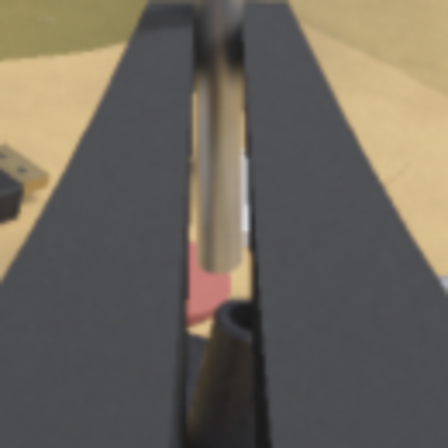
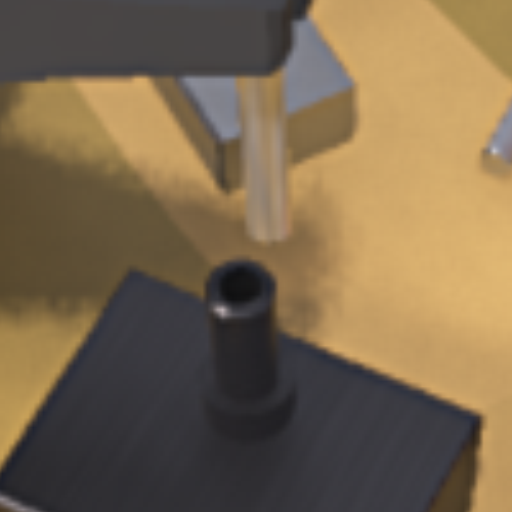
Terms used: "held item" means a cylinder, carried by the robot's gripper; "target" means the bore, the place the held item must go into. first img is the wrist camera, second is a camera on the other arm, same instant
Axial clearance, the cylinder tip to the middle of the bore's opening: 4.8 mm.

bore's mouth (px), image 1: (251, 317)
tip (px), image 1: (219, 262)
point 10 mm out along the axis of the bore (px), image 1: (271, 241)
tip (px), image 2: (269, 230)
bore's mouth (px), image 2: (240, 285)
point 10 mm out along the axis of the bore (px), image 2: (236, 227)
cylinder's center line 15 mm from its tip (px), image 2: (262, 114)
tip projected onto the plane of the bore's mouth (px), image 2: (271, 258)
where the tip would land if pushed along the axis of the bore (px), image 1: (210, 298)

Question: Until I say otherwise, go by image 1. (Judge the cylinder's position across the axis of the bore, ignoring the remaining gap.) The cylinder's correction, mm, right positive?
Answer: 5 mm

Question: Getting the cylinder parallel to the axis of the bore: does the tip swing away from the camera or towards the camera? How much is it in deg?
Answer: towards, 7°

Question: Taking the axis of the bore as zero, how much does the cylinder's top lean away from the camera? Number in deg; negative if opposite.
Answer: -7

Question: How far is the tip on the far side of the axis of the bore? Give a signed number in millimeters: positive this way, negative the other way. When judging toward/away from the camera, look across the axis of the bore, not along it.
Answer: 2

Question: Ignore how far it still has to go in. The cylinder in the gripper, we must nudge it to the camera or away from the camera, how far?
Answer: To the camera, 2 mm.

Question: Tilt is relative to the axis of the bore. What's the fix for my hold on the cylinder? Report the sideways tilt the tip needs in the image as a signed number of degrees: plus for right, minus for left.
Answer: -12°

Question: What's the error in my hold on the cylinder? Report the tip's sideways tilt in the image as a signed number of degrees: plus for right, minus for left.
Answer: 12°
